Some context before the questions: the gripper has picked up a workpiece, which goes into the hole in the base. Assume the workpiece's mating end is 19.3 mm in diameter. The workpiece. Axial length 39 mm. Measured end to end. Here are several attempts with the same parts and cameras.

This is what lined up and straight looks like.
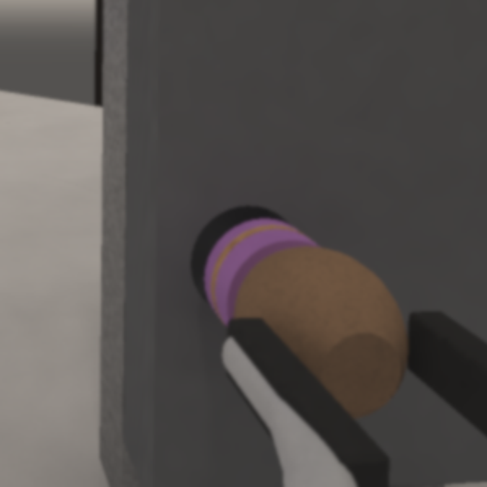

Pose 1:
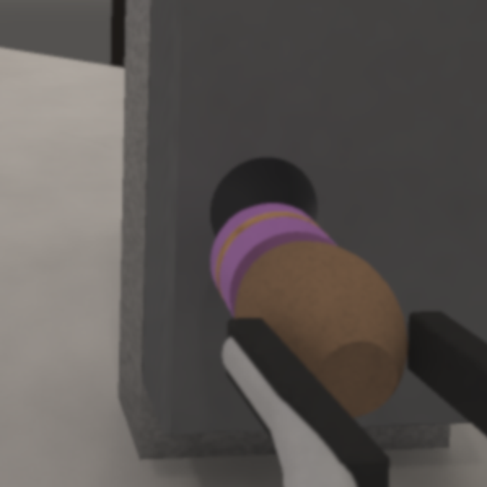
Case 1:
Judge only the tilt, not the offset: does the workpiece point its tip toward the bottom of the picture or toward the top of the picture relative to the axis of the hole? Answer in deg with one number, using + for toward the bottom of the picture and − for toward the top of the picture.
-4

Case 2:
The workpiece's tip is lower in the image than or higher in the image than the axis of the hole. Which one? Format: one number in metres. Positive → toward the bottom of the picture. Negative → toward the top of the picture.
+0.003

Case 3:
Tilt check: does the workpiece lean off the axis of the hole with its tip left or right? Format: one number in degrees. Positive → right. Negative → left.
+2

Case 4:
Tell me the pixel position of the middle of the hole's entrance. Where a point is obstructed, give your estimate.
[264, 210]
